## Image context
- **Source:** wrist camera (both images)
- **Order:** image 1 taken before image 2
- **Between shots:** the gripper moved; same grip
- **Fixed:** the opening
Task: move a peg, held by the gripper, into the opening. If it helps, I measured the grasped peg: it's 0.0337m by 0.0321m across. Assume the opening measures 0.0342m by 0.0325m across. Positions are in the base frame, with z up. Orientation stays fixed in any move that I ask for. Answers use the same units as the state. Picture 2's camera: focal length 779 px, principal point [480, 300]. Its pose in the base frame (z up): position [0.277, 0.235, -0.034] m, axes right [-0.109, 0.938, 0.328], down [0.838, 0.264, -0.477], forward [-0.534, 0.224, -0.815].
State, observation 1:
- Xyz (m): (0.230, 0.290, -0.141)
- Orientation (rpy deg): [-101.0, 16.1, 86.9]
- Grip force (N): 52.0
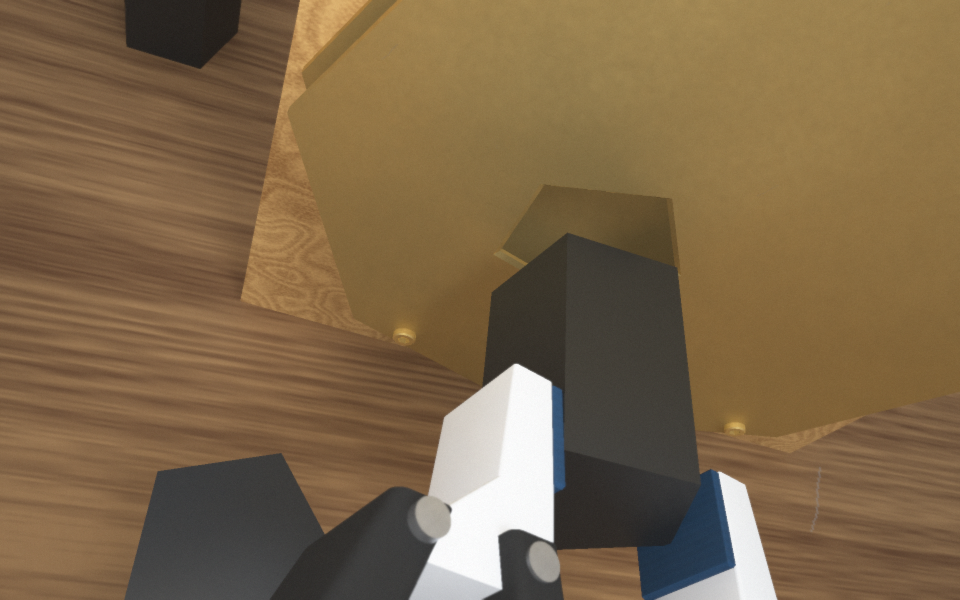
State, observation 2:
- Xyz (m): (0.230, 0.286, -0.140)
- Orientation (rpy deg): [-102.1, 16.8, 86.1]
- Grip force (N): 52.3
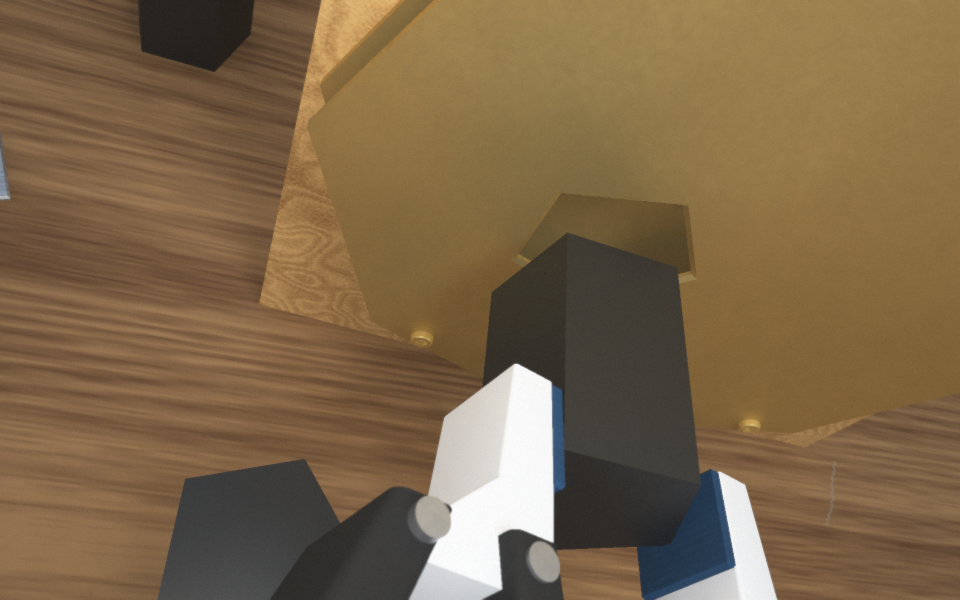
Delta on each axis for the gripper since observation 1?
(0.000, -0.004, 0.001)

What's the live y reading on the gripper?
0.286 m
